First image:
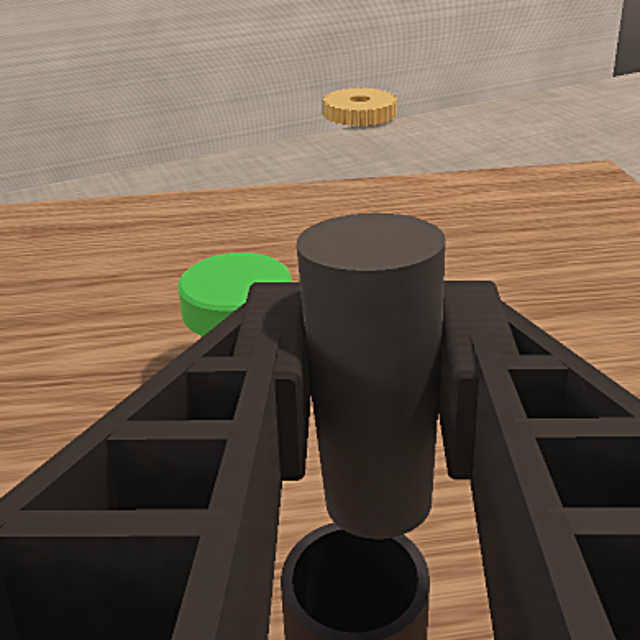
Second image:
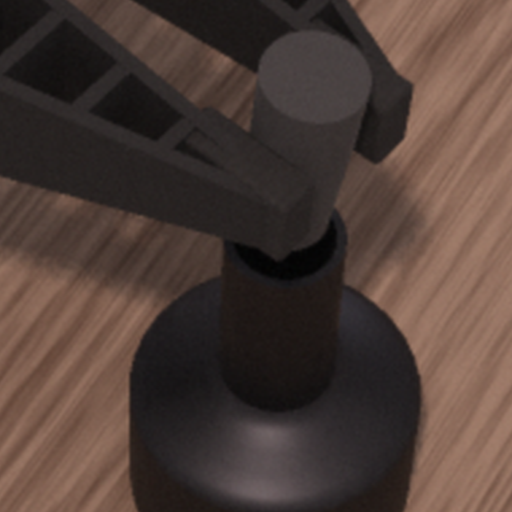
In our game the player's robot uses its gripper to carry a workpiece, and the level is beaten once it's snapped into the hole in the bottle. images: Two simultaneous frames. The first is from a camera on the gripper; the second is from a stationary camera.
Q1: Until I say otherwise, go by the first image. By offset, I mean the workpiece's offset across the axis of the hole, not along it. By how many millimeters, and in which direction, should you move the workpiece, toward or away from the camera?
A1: 2 mm toward the camera
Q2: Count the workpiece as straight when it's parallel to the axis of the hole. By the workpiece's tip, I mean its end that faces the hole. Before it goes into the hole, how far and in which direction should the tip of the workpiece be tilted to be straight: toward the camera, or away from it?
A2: 5° away from the camera
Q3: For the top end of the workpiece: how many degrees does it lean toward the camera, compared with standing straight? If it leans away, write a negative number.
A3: -5°
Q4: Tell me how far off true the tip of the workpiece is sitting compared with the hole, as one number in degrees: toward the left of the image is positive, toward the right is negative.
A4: -2°
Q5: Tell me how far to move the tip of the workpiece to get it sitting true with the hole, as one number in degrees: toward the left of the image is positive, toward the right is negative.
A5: 2°
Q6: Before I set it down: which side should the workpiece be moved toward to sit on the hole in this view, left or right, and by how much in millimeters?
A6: Left, 3 millimeters
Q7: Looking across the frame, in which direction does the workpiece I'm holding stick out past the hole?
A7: To the right.
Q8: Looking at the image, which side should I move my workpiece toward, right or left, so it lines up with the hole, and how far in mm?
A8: Left, 3 mm
